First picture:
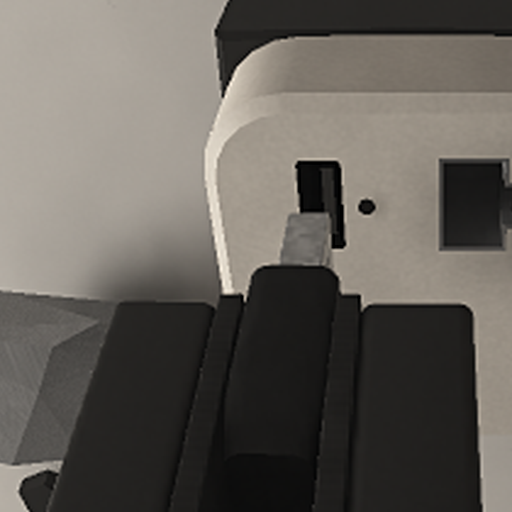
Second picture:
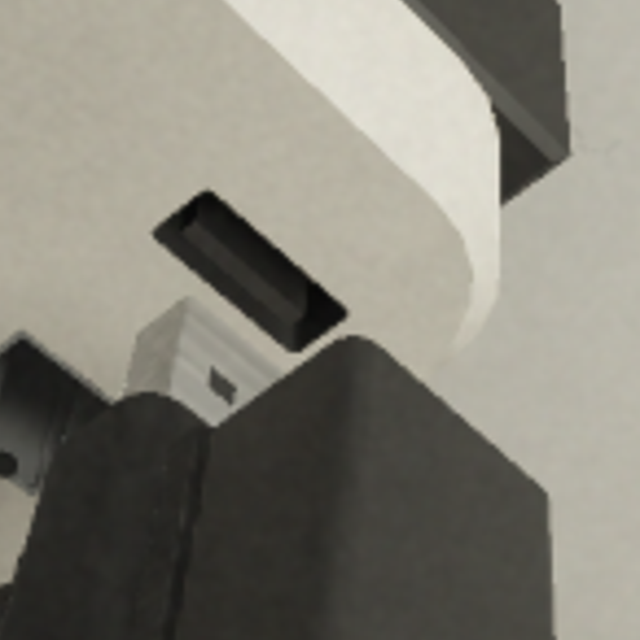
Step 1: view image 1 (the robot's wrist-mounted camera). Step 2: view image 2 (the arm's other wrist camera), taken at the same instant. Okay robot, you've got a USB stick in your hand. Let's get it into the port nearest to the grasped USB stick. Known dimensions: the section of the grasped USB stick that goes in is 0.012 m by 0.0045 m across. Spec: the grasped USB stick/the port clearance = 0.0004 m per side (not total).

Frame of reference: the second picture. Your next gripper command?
It's lined up and straight, so guide it straight in.
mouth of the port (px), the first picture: (321, 206)
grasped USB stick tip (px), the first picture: (312, 256)
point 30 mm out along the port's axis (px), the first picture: (293, 387)
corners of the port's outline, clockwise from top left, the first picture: (294, 160), (340, 160), (346, 248), (303, 248)
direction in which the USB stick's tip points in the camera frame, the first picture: [-0.05, -0.58, 0.81]
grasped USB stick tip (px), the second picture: (238, 373)
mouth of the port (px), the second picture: (252, 274)
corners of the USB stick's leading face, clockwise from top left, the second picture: (135, 332), (190, 290), (337, 413), (283, 451)
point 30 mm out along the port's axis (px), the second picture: (191, 612)
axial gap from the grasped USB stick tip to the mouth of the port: 10 mm
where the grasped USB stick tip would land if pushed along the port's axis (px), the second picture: (255, 277)
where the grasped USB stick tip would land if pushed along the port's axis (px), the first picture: (321, 203)
